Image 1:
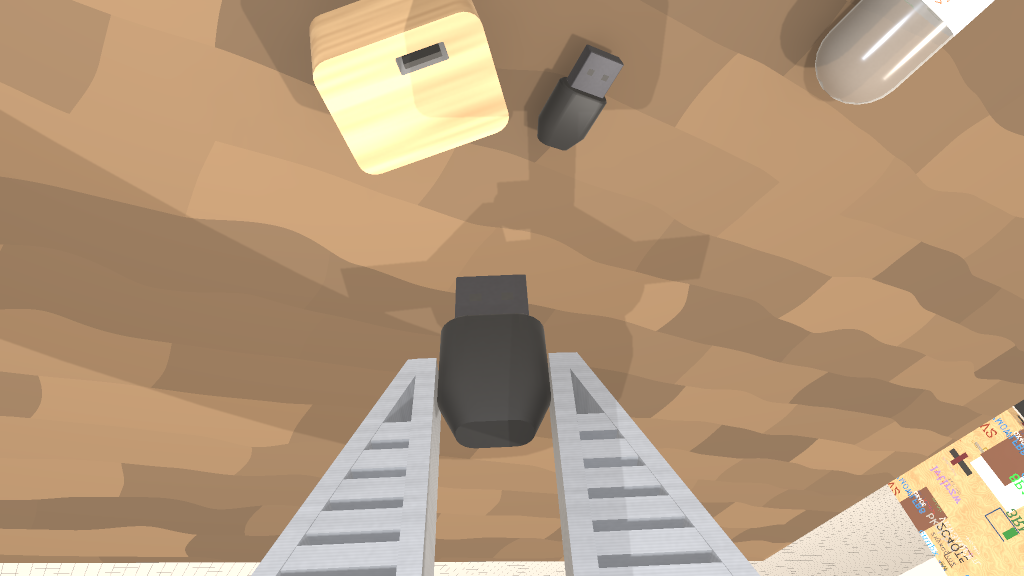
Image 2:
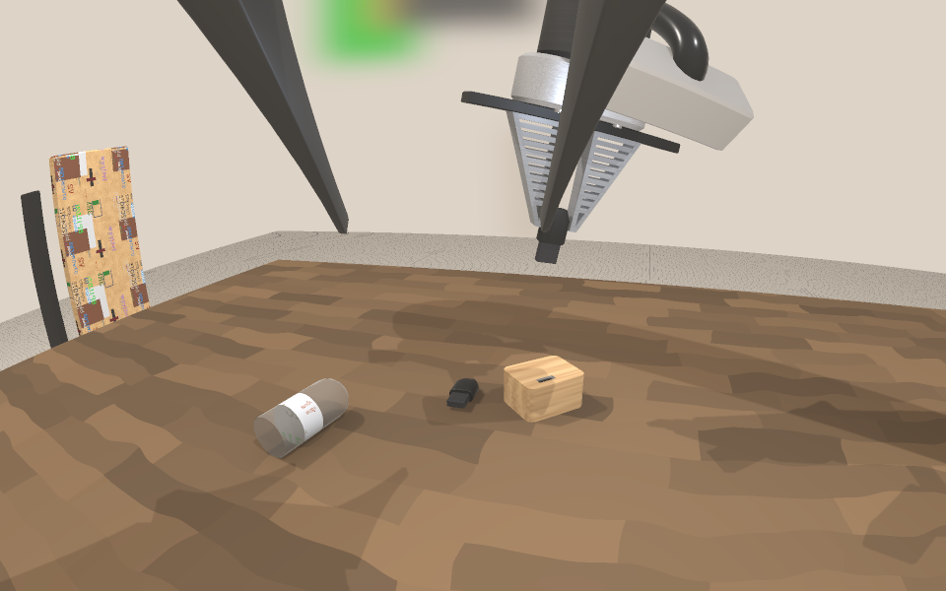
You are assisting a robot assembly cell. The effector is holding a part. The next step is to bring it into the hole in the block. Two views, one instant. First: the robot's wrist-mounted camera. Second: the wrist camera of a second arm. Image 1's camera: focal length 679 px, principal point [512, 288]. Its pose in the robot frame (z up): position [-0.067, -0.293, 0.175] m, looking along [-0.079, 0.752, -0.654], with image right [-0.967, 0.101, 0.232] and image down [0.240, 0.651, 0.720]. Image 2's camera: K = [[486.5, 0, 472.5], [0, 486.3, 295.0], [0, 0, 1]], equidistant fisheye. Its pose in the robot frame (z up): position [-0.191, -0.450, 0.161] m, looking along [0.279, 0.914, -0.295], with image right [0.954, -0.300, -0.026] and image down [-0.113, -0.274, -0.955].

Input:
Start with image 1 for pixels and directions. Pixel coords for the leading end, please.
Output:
[491, 284]
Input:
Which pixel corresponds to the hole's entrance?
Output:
[422, 58]
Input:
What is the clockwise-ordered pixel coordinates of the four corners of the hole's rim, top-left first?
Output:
[394, 58], [443, 41], [449, 58], [401, 75]
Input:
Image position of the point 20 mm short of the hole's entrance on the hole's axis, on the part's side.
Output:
[435, 103]
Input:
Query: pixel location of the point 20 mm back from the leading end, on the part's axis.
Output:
[493, 370]
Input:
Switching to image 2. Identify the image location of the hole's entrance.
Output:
[545, 378]
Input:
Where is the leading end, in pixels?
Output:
[545, 261]
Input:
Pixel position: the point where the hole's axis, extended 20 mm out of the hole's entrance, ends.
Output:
[546, 349]
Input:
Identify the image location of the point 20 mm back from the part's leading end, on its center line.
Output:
[553, 228]
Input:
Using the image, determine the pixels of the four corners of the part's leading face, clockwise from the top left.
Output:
[534, 259], [553, 261], [556, 264], [536, 261]
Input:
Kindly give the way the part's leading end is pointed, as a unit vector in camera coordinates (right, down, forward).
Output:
[-0.19, 0.91, 0.36]
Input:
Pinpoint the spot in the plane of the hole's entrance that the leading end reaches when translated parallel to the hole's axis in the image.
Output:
[542, 377]
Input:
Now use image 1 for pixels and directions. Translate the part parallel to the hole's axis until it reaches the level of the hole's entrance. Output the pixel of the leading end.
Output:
[427, 70]
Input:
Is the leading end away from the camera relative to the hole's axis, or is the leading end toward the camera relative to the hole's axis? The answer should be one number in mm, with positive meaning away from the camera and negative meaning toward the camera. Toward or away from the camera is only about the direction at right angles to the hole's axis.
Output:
3
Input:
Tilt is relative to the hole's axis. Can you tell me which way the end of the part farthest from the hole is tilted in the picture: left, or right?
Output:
Left
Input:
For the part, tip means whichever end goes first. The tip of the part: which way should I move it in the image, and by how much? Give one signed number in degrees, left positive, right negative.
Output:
10°
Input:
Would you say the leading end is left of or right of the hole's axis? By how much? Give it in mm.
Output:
Right, 1 mm
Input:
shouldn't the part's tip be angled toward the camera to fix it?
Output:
yes
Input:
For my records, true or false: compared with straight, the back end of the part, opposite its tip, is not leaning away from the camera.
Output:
True
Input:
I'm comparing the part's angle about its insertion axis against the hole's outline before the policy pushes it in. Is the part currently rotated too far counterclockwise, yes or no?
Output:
No.
